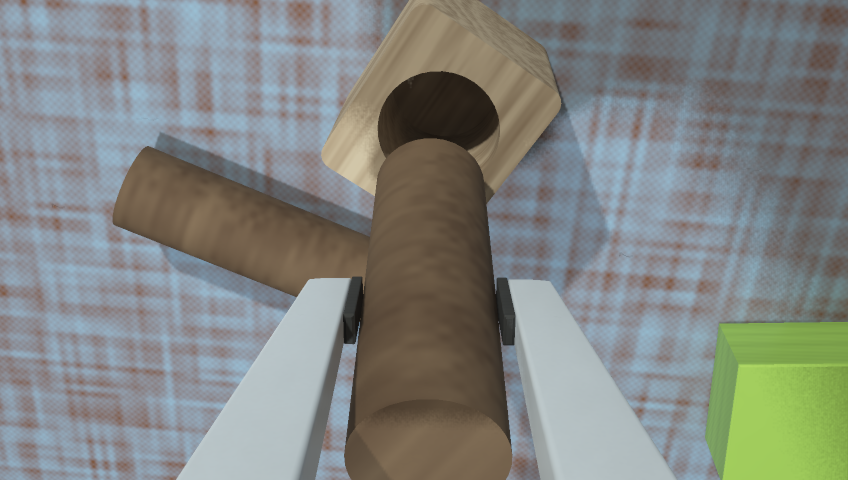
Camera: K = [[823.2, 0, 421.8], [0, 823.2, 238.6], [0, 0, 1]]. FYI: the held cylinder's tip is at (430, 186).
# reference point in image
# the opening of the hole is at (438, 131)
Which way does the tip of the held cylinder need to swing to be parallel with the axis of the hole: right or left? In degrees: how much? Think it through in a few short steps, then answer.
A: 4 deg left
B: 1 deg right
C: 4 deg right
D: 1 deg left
Tip at (430, 186)
50 mm back along its center line: (429, 332)
If it were straight, that would be at (414, 304)
The difference has a component of 18.2 px right
At about 5.91 px/mm, that's 18.2 / 5.91 = 3.1 mm
Its back end leans asin(3.1 / 50) = 4° that way, so its tip points left
Answer: C
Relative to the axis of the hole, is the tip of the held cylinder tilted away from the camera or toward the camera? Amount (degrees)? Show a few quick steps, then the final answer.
If it were straight, the held cylinder would be seen about 23° from end-on
It's seen about 30° from end-on
Its back end leans 30 - 23 = 7° away from the camera, so its tip points toward the camera
Answer: Toward, 7 deg
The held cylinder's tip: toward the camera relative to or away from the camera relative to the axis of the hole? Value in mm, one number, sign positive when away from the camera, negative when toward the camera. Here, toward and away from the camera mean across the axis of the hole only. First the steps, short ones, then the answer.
Tip at (430, 186), hole at (438, 131)
Gap along the axis ≈ 7.7 mm
Pushed straight in, it lands at (432, 173)
Its miss has a component of 42.8 px away from the camera
Scale that way ≈ 4.13 px/mm
Offset = 42.8 / 4.13 = 10.4 mm
Answer: 10.4
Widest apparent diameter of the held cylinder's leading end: 107 px
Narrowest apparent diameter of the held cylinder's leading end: 93 px
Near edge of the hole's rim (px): (446, 71)
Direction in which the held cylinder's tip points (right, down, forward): [0.01, -0.55, 0.84]
